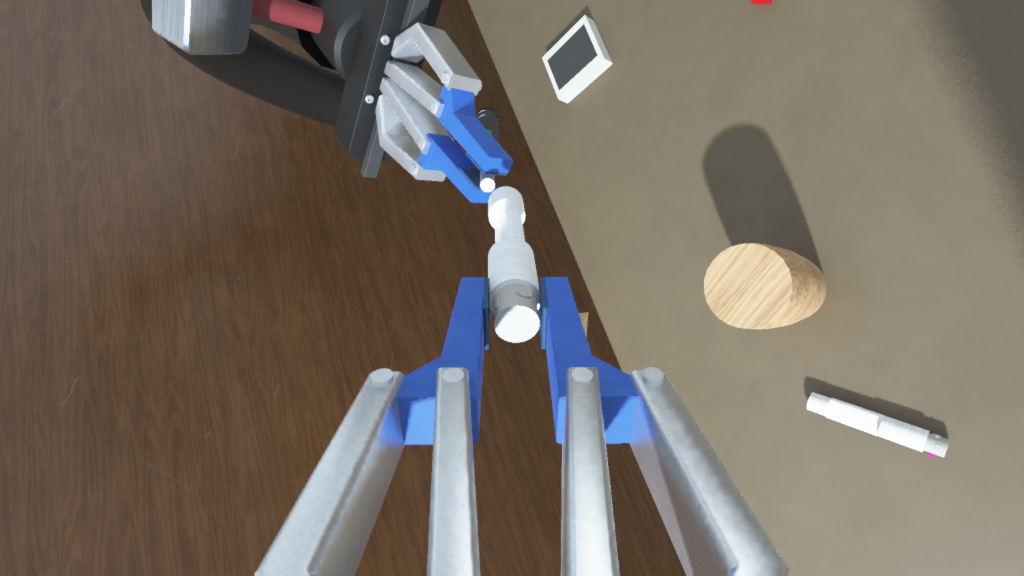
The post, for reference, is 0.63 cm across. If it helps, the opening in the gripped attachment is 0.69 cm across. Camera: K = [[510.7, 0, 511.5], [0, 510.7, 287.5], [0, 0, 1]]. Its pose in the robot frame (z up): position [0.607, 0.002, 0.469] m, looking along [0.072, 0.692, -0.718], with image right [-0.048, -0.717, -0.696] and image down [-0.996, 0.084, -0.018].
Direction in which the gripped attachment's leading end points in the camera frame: [-0.05, -0.53, 0.84]
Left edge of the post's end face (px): (480, 185)
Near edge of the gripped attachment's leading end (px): (505, 186)
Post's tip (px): (487, 185)
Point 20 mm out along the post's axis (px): (487, 203)
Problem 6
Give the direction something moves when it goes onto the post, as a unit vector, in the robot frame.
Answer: [0.60, 0.57, -0.56]
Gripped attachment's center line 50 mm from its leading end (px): (511, 260)
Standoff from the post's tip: 16 mm
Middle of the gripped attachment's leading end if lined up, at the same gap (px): (487, 199)
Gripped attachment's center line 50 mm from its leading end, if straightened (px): (511, 260)
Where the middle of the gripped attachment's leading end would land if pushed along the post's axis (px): (504, 188)
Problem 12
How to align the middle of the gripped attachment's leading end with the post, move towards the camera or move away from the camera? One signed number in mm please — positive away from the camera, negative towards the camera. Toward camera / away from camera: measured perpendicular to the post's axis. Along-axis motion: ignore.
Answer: -2
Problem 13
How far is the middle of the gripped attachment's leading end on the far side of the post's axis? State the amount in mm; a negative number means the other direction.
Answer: +2
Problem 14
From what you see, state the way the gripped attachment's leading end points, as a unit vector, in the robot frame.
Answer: [0.60, 0.57, -0.56]
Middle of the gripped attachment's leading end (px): (505, 202)
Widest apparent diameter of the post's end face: 14 px
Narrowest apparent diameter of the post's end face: 13 px
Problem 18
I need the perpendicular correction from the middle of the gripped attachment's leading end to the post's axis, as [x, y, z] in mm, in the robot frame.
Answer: [1.4, 4.5, 6.0]
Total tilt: 0°
